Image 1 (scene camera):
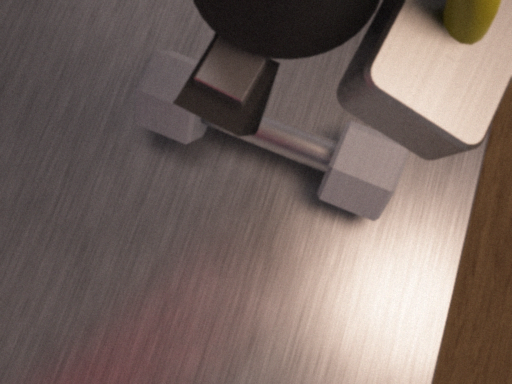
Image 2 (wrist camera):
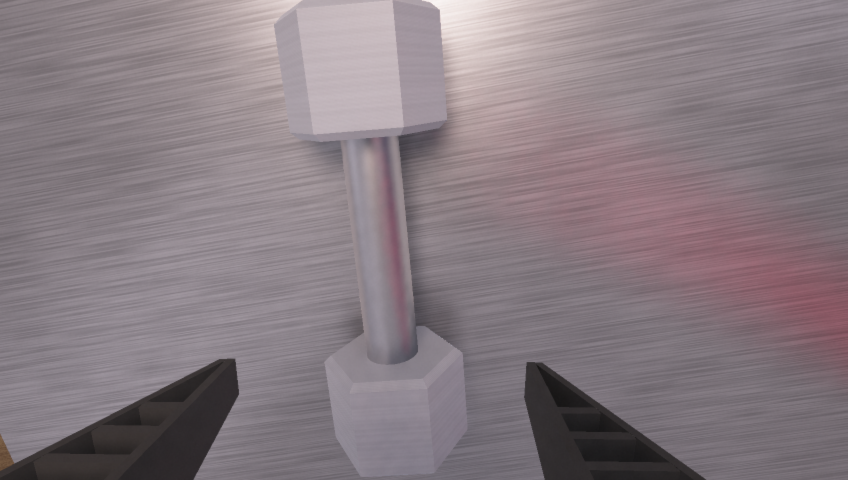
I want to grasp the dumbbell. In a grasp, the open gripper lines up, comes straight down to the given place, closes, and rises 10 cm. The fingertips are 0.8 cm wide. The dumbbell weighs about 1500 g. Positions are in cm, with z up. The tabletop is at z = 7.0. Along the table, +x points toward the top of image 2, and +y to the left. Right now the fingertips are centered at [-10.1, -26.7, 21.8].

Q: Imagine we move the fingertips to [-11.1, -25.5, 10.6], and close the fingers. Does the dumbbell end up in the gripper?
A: No

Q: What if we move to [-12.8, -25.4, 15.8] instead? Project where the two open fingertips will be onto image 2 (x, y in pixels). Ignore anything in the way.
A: [275, 351] and [451, 353]

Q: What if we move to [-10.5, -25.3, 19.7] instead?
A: [214, 342] and [452, 345]
